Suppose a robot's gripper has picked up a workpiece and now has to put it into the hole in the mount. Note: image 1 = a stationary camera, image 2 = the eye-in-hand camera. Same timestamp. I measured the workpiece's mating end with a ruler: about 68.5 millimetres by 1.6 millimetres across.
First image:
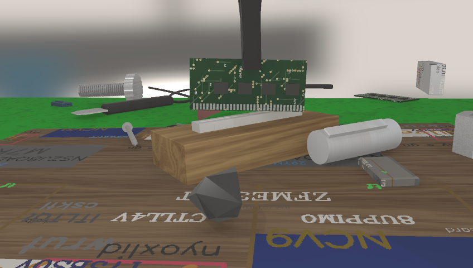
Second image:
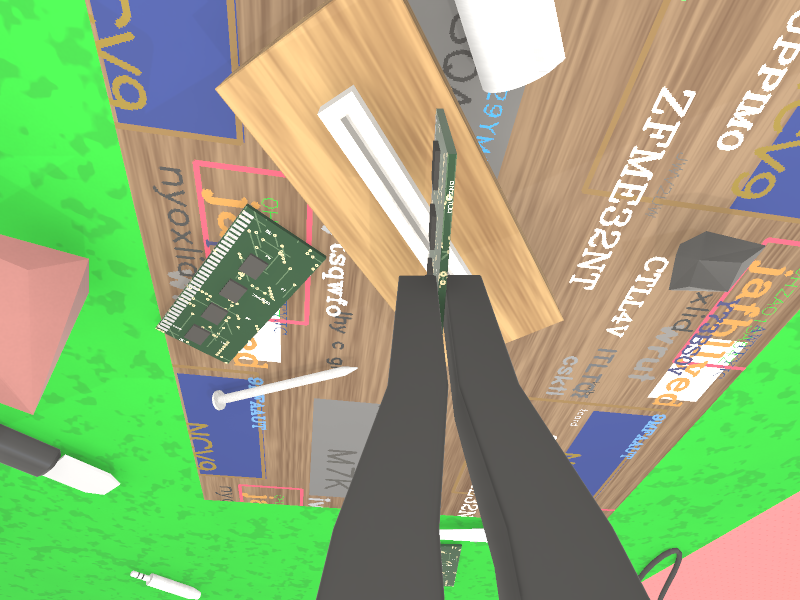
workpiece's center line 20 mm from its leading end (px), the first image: (248, 77)
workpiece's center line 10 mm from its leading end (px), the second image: (434, 265)
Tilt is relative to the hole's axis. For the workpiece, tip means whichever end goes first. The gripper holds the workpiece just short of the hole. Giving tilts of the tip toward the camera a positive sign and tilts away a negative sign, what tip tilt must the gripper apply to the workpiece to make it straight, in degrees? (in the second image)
+3.4°
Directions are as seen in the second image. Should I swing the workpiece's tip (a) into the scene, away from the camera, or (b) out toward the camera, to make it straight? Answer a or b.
b
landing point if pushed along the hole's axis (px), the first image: (247, 115)
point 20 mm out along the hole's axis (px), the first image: (249, 81)
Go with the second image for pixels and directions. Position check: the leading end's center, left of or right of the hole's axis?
right
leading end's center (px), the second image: (432, 245)
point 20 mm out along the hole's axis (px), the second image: (423, 277)
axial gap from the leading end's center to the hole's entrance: 2.7 mm
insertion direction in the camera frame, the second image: [-0.01, -0.64, 0.77]
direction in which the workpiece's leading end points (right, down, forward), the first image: [-0.02, 0.97, 0.22]
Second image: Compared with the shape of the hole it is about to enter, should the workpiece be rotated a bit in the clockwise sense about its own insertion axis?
No
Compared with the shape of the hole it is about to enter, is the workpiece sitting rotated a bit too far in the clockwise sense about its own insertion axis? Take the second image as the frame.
Yes
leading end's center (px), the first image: (247, 110)
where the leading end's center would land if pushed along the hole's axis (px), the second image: (431, 239)
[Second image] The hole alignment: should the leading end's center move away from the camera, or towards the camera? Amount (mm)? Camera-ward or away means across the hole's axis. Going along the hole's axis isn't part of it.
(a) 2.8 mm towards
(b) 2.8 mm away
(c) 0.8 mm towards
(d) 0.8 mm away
a
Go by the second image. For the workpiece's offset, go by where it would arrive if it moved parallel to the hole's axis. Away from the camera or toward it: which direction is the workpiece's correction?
Toward the camera.
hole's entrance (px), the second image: (419, 232)
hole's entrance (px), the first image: (250, 113)
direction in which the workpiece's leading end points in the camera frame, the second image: [0.00, -0.59, 0.81]
